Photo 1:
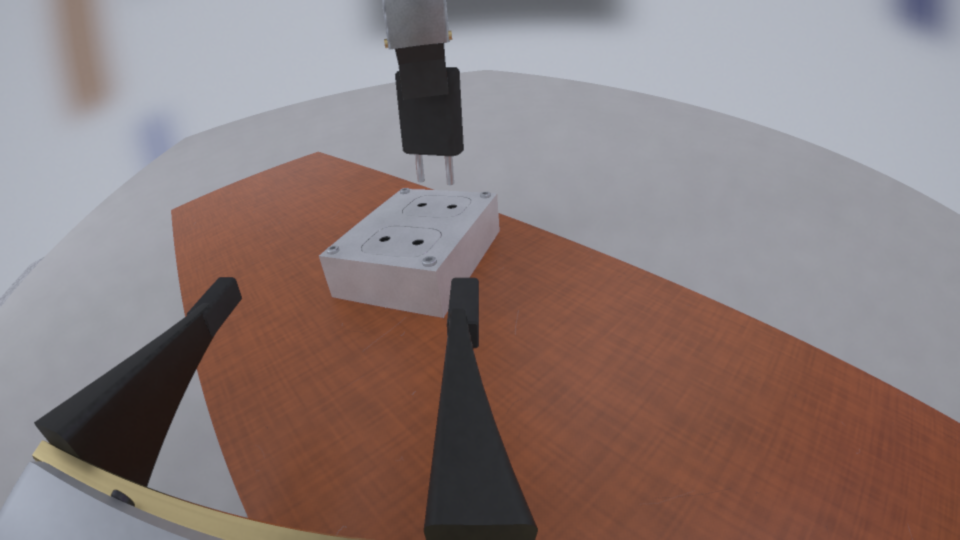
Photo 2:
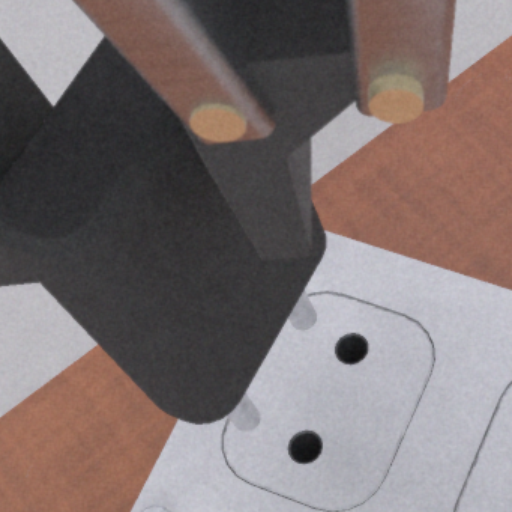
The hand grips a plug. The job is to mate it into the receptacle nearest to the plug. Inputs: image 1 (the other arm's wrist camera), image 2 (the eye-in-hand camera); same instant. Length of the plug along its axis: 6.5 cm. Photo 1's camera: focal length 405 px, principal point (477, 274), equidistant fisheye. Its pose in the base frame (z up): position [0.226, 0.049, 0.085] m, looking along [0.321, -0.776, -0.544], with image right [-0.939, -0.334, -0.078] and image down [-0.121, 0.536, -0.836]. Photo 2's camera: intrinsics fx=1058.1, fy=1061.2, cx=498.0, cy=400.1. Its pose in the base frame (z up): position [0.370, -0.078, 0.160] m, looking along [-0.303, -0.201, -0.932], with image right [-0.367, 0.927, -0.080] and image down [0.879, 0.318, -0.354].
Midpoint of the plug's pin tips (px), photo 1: (435, 182)
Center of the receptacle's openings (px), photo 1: (436, 205)
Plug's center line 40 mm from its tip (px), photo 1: (429, 114)
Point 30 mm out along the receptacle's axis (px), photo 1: (430, 155)
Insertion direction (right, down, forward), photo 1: [0.08, 0.84, 0.54]
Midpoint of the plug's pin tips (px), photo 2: (276, 369)
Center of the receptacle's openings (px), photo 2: (328, 397)
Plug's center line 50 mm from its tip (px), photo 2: (164, 190)
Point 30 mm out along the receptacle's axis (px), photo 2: (280, 322)
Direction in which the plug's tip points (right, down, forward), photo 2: [0.07, 0.39, 0.92]
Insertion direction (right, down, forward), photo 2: [0.08, 0.35, 0.93]
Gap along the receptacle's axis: 11.8 mm
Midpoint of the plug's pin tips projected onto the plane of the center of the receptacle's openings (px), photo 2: (295, 395)
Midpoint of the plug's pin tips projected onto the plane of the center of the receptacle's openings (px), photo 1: (438, 201)
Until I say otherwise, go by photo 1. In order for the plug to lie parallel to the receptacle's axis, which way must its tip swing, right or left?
Right
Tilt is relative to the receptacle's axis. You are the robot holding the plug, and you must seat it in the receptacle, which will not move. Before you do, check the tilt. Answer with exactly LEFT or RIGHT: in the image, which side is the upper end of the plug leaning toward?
RIGHT
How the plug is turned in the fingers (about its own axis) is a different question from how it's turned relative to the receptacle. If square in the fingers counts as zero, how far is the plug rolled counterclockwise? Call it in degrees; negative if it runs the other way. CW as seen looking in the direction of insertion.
-27.7
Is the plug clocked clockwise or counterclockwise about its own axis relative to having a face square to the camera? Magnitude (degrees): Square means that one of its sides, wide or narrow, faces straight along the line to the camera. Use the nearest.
Clockwise, 29.0°
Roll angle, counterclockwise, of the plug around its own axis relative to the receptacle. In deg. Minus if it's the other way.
-2.4
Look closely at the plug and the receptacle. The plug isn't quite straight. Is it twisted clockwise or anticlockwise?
clockwise
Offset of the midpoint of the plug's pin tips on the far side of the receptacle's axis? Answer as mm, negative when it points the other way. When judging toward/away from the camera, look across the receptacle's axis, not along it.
5.7
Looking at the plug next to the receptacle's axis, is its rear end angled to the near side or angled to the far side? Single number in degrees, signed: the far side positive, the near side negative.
-0.8
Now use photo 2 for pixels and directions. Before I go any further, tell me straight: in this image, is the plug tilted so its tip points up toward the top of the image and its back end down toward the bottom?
No
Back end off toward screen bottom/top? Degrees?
Toward screen top, 2.1°
